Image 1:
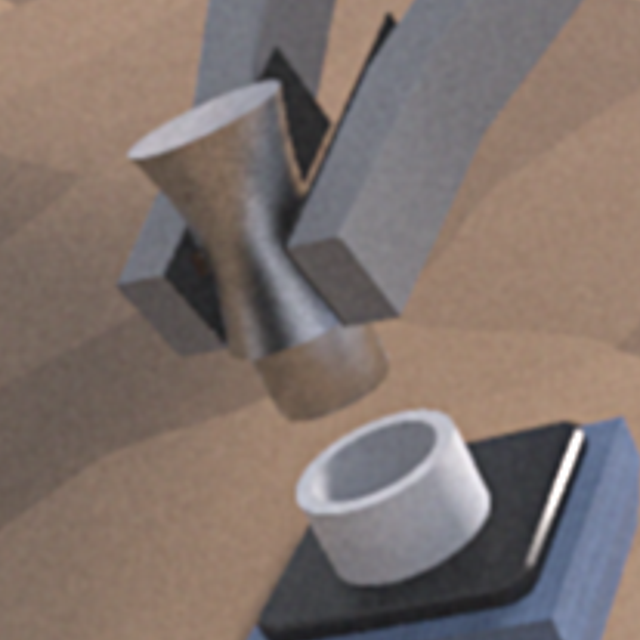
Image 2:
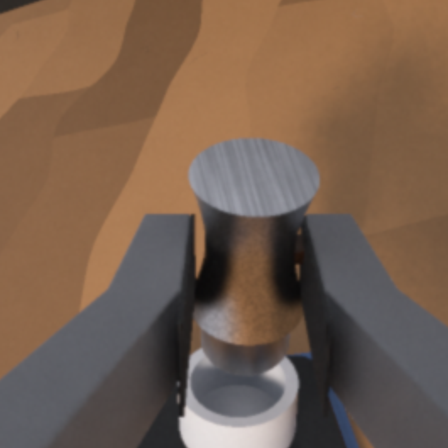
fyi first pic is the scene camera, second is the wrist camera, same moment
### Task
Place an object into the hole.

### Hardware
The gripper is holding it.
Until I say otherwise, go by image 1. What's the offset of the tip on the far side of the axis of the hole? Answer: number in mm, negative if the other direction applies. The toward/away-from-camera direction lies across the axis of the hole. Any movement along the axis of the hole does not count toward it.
+1.3
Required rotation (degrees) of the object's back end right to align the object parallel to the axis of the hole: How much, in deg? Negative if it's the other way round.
-1
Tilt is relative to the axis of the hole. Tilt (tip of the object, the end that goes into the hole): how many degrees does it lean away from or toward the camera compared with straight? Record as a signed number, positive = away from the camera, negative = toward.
-4°
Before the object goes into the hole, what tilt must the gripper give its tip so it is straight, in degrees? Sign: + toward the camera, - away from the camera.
-4°
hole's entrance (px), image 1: [374, 460]
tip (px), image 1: [336, 390]
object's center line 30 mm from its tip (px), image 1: [218, 149]
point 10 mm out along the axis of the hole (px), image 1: [337, 389]
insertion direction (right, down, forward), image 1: [0.40, 0.76, 0.51]
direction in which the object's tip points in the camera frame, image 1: [0.39, 0.81, 0.45]
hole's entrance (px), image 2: [237, 380]
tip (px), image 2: [244, 343]
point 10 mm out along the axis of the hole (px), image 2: [238, 337]
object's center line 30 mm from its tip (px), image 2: [253, 195]
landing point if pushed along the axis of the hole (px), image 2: [244, 384]
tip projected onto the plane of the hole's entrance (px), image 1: [370, 457]
